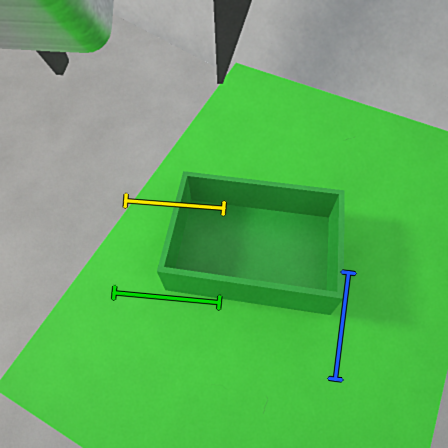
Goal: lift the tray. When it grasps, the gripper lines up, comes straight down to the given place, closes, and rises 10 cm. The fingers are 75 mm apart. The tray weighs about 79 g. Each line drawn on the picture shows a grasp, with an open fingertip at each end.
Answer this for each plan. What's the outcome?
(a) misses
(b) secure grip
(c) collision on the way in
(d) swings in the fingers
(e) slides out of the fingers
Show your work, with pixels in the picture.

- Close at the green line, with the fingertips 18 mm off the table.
Open fingertips: (114, 292) and (219, 302)
Way in: clear.
Between the pads: nothing. They close 3 mm to the side of it.
Answer: a
